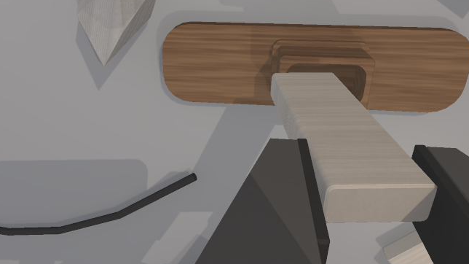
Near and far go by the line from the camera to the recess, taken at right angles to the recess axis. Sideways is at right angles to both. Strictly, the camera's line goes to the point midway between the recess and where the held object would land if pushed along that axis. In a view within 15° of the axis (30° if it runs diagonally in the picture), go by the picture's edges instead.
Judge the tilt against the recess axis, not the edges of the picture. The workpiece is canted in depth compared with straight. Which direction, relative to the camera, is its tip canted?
Toward the camera

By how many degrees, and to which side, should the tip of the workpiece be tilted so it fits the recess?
5.8° to the right

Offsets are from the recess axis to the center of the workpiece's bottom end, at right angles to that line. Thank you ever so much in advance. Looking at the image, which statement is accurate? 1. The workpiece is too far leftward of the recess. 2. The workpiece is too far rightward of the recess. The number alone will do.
1

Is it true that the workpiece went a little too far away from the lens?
No

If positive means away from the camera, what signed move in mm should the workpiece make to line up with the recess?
+6.3 mm

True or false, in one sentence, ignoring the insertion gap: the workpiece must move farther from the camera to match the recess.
True, it must move farther from the camera.
